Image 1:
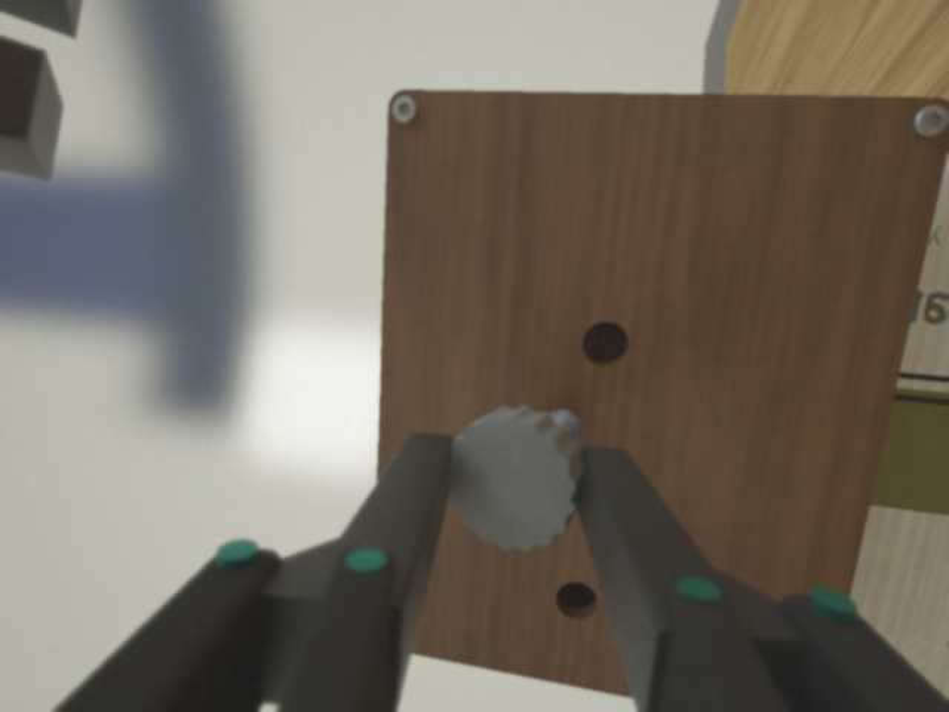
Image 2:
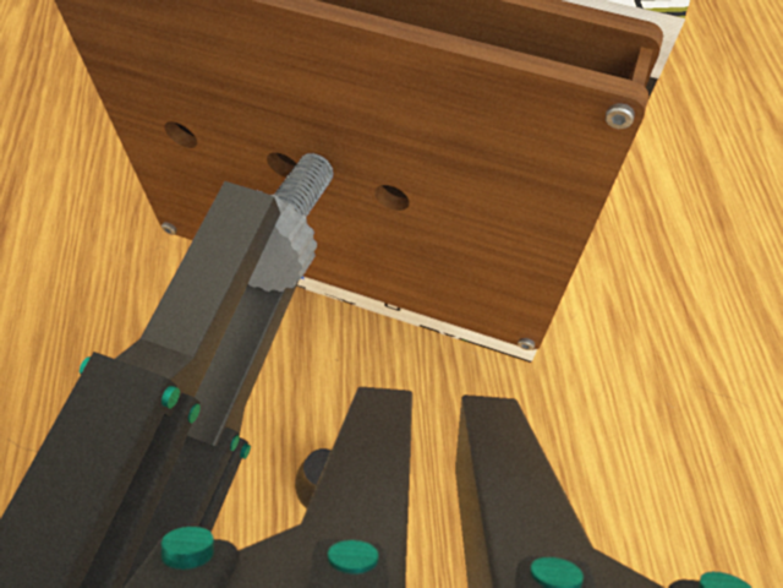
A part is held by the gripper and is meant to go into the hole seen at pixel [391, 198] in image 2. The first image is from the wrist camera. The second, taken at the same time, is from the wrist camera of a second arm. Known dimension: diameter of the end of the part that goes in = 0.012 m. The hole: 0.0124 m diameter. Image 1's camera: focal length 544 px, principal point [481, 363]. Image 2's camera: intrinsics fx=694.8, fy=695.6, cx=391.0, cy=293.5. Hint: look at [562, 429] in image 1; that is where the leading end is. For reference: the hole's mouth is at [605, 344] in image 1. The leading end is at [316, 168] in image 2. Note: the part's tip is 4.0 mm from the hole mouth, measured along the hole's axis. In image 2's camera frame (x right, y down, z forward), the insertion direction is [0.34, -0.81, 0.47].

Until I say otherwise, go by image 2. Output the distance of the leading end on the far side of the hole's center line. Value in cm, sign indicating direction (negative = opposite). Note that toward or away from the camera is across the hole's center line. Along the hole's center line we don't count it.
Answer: -0.1

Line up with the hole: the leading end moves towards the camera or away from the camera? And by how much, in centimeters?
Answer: away, 0.1 cm

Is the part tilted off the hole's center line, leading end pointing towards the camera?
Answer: no

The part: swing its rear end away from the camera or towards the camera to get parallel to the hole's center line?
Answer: away

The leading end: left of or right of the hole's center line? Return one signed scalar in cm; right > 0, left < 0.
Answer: -2.6

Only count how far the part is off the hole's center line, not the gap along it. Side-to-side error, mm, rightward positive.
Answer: -26 mm

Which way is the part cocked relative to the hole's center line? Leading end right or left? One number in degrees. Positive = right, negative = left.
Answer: 4

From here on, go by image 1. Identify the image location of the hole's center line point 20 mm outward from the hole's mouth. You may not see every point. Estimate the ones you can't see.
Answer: [608, 356]

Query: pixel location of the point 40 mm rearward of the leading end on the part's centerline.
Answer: [511, 480]

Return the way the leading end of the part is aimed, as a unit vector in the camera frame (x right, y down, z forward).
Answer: [0.40, -0.15, 0.90]

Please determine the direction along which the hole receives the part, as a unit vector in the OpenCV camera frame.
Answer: [0.19, -0.18, 0.97]

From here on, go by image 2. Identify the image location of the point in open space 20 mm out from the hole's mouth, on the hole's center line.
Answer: [370, 245]

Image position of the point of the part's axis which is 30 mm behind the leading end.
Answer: [275, 226]

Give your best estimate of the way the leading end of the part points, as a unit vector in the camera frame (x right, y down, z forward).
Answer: [0.33, -0.68, 0.66]

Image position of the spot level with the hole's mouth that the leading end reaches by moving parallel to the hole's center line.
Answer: [321, 159]

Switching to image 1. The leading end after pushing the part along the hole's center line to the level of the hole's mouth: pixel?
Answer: [563, 425]

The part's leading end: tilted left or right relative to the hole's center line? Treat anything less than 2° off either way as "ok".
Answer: right
